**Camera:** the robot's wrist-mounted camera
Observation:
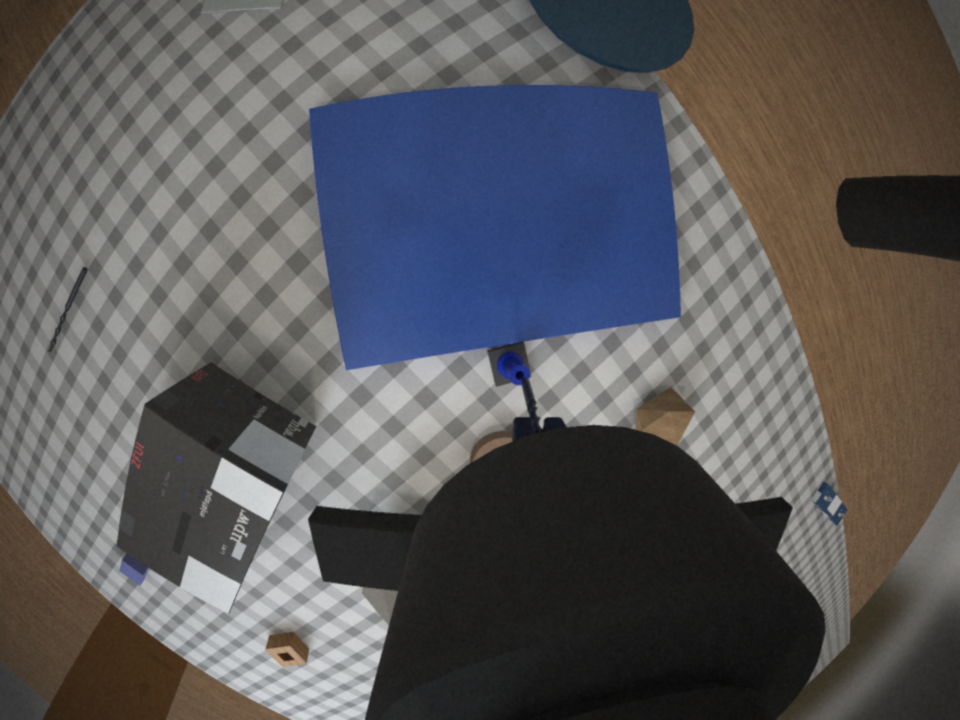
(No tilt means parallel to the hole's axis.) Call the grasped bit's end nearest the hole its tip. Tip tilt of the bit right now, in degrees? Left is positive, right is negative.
-11°
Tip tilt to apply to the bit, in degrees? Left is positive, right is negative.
+11°
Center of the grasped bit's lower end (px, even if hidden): [525, 381]
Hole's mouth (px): [519, 375]
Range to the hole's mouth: 20.4 cm
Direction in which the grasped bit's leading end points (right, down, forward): [0.03, -0.24, 0.97]
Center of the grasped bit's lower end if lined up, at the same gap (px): [525, 381]
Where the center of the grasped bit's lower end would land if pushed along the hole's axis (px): [519, 375]
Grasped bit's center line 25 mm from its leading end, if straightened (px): [541, 399]
